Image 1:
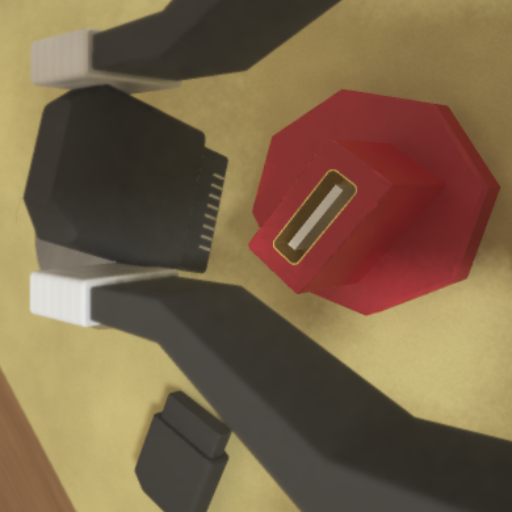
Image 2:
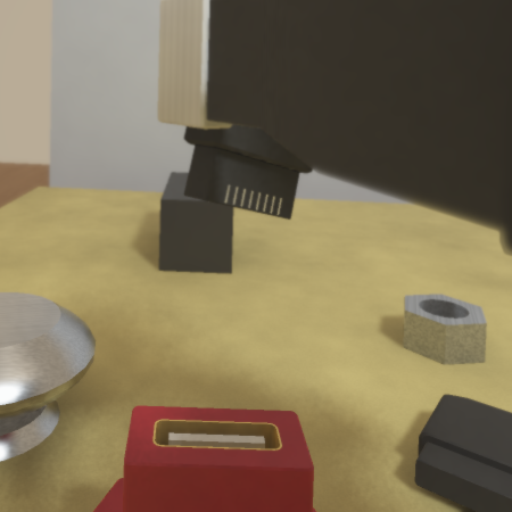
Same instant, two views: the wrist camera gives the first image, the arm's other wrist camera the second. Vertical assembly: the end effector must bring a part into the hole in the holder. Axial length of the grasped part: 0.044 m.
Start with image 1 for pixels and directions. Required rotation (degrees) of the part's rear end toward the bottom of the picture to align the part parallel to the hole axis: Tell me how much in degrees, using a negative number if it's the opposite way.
16
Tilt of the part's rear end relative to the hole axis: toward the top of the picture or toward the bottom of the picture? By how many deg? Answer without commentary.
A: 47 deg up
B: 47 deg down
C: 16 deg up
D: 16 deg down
C
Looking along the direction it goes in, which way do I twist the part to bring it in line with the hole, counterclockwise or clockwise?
Twist it 37° clockwise.
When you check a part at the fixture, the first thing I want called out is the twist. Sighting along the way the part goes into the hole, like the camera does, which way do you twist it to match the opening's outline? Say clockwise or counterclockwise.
clockwise
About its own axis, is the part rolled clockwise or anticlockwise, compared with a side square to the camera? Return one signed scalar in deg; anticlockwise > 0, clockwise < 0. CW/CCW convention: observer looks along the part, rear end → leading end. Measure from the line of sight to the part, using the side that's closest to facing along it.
15
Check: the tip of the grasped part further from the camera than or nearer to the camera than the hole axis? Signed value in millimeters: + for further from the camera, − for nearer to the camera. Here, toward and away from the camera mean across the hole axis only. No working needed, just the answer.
-2
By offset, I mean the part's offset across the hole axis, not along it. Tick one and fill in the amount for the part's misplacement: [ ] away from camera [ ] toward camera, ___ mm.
Toward camera, 2 mm
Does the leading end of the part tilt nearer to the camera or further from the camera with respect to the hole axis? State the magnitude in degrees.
nearer, 1 deg
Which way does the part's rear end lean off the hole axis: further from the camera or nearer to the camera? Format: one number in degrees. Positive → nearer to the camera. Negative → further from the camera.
-1
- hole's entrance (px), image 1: (312, 218)
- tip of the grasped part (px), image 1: (203, 214)
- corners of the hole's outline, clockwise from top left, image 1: (331, 168), (358, 188), (294, 265), (272, 244)
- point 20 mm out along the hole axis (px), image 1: (269, 221)
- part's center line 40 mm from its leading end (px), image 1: (63, 159)
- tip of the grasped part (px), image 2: (239, 208)
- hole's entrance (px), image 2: (216, 434)
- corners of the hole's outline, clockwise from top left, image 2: (156, 420), (275, 424), (281, 449), (154, 445)
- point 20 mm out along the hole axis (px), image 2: (219, 341)
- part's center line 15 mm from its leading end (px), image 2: (253, 138)
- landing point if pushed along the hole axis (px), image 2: (232, 435)
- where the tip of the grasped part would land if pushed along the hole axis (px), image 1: (320, 208)
